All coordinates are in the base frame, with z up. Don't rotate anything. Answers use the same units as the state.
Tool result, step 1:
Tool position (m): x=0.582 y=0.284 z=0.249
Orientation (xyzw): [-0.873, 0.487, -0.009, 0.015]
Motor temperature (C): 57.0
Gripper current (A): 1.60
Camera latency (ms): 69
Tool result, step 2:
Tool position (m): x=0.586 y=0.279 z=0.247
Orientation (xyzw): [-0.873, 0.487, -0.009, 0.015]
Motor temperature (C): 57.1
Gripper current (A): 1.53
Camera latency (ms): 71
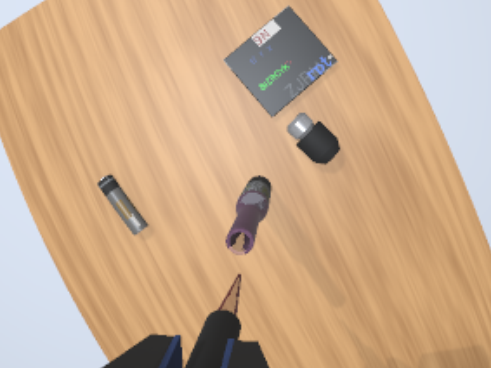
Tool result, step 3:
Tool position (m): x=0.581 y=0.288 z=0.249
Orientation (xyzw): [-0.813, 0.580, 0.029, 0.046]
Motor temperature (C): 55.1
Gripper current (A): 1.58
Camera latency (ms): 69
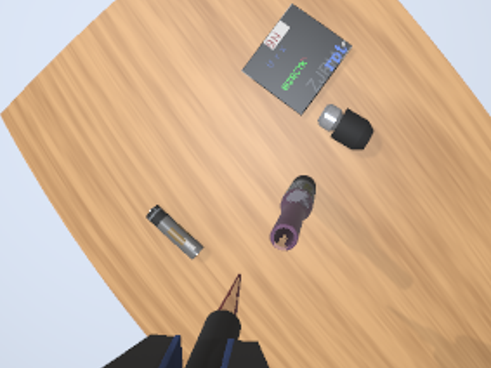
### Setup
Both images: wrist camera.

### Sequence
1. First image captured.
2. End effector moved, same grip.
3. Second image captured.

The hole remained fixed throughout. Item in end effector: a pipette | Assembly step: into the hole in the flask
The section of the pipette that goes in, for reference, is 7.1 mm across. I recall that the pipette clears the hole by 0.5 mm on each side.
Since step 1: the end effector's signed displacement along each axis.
x=-0.001 y=0.004 z=0.000
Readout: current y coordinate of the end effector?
0.288
